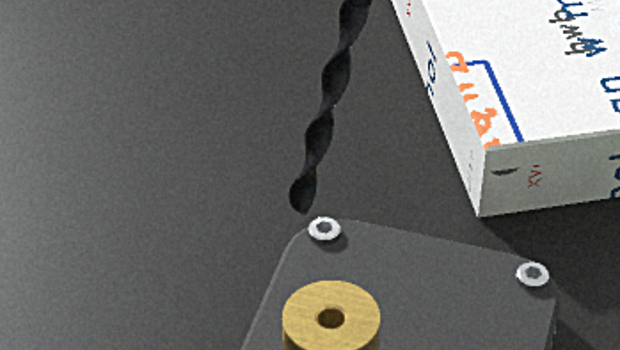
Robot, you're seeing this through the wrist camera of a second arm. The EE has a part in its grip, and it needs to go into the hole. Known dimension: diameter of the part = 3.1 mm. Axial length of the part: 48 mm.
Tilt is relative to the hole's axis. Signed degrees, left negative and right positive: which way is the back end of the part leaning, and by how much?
+15°
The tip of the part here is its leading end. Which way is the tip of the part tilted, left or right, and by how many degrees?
Left, 15 degrees
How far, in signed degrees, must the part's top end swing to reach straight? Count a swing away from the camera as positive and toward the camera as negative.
-13°
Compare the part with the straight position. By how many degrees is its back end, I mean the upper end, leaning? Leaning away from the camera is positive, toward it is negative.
+13°
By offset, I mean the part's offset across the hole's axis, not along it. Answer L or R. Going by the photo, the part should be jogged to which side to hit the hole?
R
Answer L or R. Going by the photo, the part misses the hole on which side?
L
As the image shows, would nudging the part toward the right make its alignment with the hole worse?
No
